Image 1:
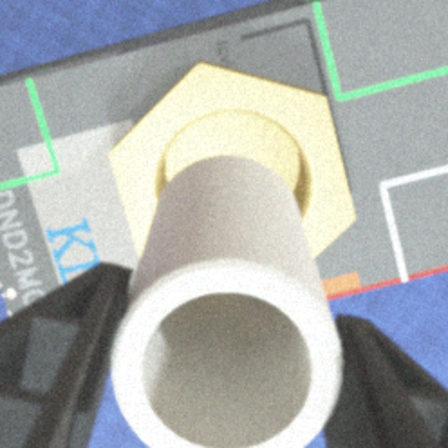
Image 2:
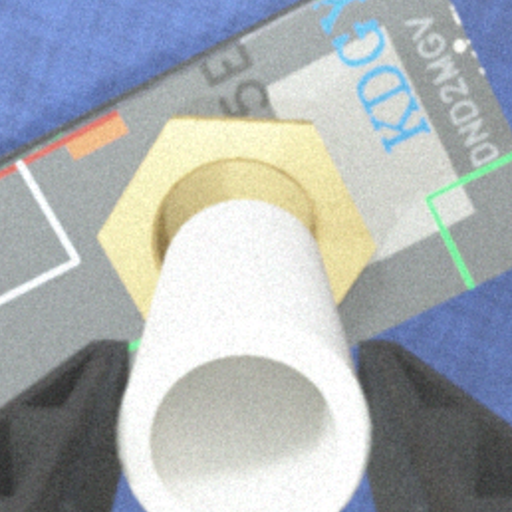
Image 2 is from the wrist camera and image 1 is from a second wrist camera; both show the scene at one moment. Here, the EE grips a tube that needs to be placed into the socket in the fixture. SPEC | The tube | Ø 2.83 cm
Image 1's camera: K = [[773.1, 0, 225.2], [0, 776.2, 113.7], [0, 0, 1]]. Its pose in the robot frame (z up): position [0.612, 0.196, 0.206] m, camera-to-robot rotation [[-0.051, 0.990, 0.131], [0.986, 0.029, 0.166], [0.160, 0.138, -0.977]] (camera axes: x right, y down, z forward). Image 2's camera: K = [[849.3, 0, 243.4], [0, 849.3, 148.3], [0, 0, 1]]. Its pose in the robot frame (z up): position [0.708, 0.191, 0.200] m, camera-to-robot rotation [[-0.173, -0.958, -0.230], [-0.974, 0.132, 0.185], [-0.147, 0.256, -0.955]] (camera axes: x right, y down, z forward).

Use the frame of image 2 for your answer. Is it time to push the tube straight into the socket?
Yes. It's lined up and straight, so slide it straight in.

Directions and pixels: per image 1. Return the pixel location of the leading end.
(226, 226)

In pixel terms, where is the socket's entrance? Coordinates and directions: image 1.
(233, 186)

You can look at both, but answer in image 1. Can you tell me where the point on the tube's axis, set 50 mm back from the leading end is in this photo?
(226, 354)

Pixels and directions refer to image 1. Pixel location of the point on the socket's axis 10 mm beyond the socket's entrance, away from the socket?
(233, 199)

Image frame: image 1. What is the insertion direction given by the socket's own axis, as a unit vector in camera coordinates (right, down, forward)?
[0.00, -0.18, 0.98]

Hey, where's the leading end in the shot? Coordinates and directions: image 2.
(244, 279)

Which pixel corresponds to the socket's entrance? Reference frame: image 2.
(237, 242)

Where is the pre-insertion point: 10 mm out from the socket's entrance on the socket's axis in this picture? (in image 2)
(236, 257)

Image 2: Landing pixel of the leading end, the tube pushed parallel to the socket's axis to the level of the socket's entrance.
(243, 237)

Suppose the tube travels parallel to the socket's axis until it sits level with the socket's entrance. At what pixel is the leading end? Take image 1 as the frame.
(226, 189)
